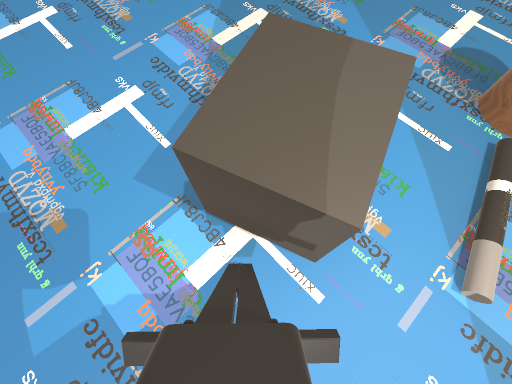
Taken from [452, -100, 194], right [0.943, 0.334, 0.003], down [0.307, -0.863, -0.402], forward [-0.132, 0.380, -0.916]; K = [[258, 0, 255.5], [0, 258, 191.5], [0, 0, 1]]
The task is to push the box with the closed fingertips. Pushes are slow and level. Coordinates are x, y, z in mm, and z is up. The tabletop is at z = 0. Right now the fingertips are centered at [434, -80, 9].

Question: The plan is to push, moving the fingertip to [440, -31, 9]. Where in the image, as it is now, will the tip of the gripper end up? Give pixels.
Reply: [270, 206]

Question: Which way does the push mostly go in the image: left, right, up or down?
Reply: up

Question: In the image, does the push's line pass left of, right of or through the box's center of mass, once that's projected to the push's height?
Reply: Through it

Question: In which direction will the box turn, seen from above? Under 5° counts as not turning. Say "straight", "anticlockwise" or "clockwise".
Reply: straight

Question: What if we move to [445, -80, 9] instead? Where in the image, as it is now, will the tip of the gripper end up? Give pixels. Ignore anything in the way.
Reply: [254, 272]

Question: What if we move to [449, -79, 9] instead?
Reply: [260, 272]

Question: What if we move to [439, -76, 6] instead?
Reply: [249, 263]

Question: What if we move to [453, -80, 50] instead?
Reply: [268, 269]
